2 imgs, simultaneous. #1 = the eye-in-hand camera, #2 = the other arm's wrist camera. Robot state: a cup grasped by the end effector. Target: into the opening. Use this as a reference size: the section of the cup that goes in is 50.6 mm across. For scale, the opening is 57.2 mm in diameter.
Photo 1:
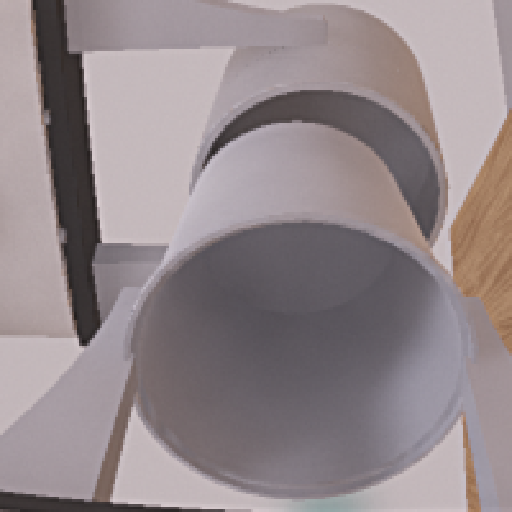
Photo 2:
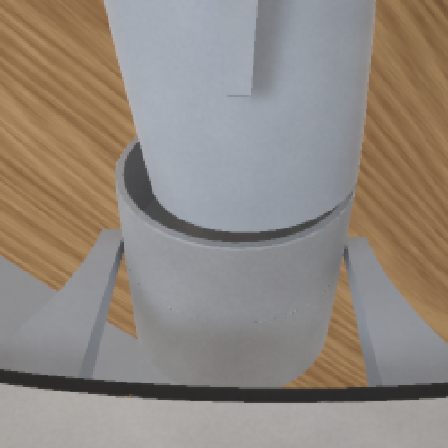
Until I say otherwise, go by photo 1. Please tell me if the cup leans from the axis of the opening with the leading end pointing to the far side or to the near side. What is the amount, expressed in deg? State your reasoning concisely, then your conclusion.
If it were straight, the cup would be seen about 32° from end-on
It's seen about 26° from end-on
Its tail end leans 32 - 26 = 6° to the near side, so its leading end points to the far side
Final answer: 6 degrees to the far side
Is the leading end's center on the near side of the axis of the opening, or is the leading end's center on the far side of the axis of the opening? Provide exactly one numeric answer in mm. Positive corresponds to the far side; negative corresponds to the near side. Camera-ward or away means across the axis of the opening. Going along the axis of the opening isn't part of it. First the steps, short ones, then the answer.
Photo 1: leading end at (296, 223), opening at (318, 201)
Photo 2: leading end at (254, 167), opening at (236, 165)
Let g be the gap along the axis, d the offset away from photo 1's camera, and s the offset to the right in photo 1
s ≈ -5.0 mm
In photo 1 it looks 5.5 mm out along the axis: 0.51 g + 0.86 d + 0.02 s = 5.5
In photo 2 it looks -0.3 mm out along the axis: 0.82 g - 0.02 d + 0.57 s = -0.3
Solving: g = 3.2 mm, d = 4.6 mm
Final answer: +4.6
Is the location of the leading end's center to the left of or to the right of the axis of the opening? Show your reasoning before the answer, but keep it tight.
Leading end at (296, 223), opening at (318, 201)
Gap along the axis ≈ 3.2 mm
Pushed straight in, it lands at (296, 216)
Its miss has a component of 21.0 px left
Scale that way ≈ 4.23 px/mm
Offset = 21.0 / 4.23 = 5.0 mm
Final answer: left
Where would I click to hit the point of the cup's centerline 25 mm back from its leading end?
(297, 276)
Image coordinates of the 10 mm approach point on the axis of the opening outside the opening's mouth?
(317, 224)
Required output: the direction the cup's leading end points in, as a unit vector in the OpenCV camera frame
[-0.04, -0.39, 0.92]
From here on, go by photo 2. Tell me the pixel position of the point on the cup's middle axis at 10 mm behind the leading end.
(251, 131)
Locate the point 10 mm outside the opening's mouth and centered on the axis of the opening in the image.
(237, 132)
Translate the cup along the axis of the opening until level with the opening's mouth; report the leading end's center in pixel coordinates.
(253, 178)
